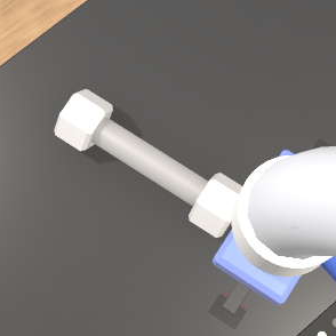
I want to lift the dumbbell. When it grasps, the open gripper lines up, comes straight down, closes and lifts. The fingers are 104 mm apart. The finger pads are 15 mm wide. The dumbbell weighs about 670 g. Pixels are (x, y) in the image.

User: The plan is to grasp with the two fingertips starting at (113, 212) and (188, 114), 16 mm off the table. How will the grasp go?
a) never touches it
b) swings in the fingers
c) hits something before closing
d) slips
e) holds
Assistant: e
